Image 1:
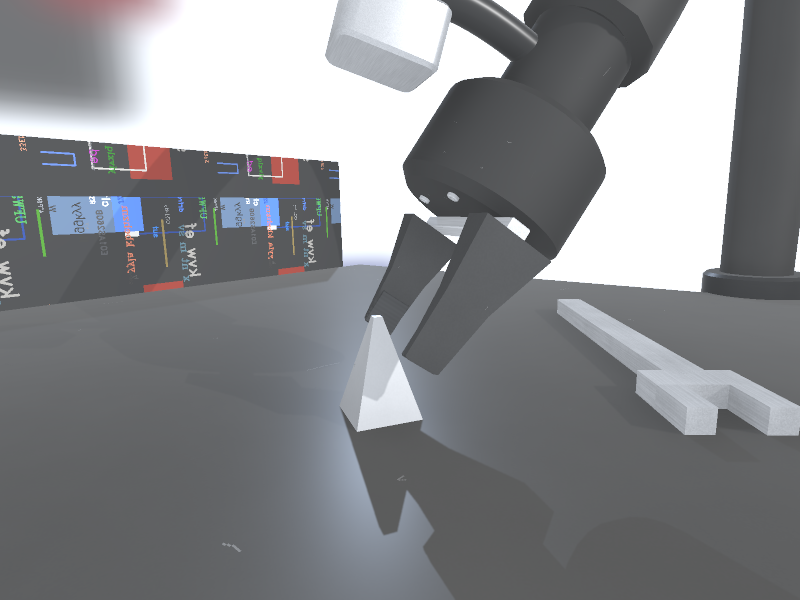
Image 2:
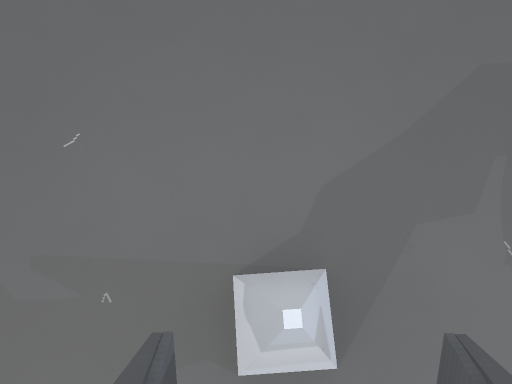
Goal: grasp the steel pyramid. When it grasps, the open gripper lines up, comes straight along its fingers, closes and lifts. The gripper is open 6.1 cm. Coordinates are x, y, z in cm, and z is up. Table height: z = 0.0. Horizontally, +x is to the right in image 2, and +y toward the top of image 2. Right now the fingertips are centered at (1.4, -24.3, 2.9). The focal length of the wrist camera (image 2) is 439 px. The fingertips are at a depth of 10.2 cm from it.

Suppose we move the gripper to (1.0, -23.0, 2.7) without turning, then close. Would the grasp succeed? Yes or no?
Yes
